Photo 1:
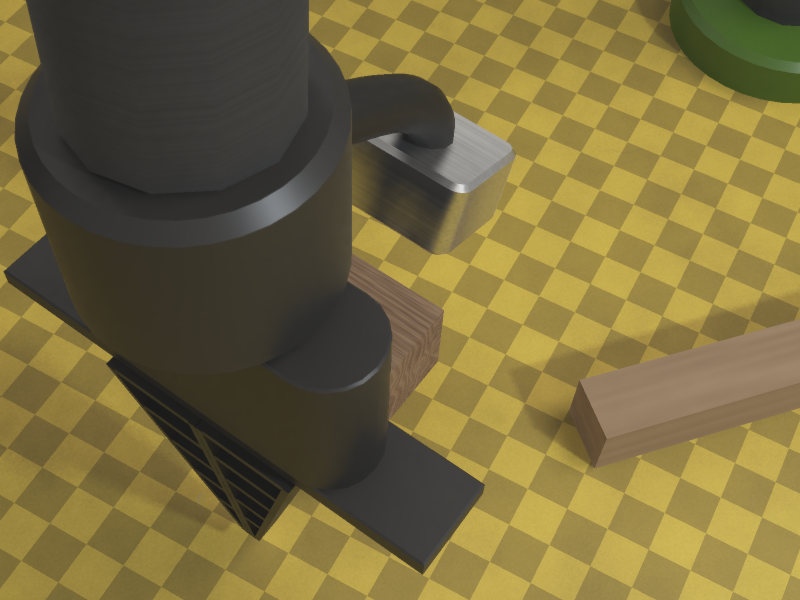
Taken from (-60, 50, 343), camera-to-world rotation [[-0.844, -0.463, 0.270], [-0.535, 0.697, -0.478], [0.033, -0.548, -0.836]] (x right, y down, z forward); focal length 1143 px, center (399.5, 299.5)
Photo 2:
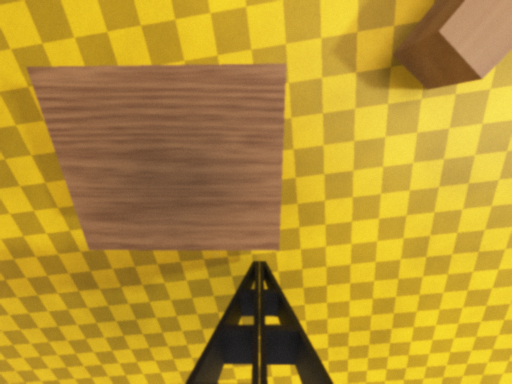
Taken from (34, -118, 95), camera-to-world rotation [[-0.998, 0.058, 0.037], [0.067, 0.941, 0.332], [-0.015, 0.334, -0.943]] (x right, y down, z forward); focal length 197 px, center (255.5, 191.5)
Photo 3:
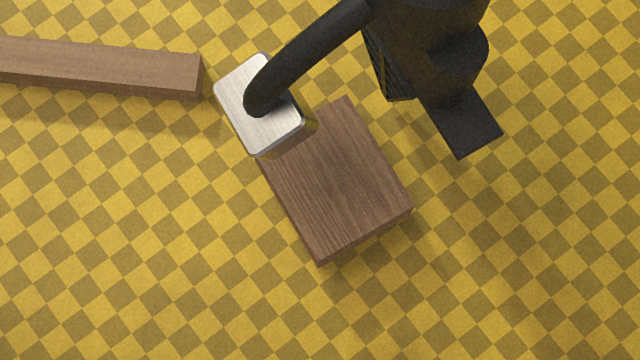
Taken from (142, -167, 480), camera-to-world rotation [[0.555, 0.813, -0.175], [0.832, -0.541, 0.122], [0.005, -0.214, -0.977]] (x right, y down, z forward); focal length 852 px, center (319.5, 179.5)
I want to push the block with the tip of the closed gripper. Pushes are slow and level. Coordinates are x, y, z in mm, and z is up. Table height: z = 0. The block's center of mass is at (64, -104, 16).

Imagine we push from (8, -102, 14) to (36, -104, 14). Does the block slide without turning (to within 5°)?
Yes.
